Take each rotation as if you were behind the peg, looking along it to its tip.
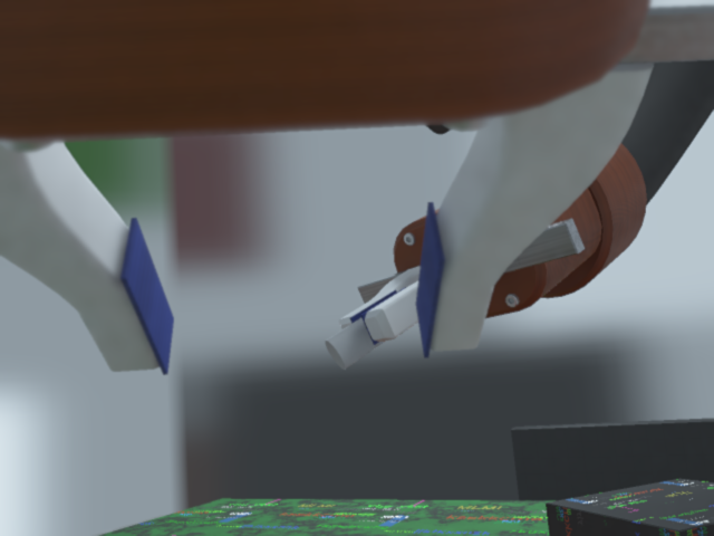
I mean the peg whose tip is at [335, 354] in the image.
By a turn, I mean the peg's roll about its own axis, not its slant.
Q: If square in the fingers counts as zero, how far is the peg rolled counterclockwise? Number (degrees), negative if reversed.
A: -15
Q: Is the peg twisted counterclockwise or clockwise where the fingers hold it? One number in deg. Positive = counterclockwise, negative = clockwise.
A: -15
